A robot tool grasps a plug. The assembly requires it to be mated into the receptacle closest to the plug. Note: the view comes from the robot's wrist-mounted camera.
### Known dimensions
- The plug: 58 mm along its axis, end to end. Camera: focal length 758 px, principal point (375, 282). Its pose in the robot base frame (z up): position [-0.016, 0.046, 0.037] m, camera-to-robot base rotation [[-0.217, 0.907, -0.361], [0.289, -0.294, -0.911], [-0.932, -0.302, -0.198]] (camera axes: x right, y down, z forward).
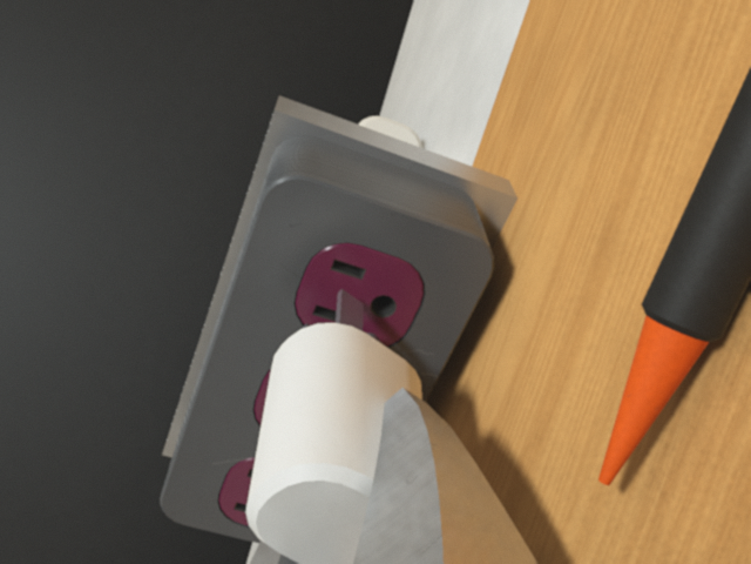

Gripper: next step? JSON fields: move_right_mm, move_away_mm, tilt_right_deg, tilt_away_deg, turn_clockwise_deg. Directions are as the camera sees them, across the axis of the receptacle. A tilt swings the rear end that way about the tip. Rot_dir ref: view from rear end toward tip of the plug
{"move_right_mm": 2.3, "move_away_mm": -5.7, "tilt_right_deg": 2, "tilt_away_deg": -5, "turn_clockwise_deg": -20}
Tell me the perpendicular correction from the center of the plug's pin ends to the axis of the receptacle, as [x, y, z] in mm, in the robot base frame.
[-4.1, 4.6, -0.1]
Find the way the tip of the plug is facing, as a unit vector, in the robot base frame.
[-0.80, -0.60, 0.00]
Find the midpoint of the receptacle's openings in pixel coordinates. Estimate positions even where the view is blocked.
(359, 298)
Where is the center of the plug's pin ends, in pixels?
(350, 326)
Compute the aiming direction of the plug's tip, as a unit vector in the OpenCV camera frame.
[0.00, -0.55, 0.83]
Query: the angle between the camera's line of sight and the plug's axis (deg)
37 degrees
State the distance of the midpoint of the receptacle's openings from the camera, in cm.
17.6 cm
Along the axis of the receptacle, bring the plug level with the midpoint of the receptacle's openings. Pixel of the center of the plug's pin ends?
(350, 320)
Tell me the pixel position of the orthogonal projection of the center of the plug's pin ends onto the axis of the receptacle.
(359, 305)
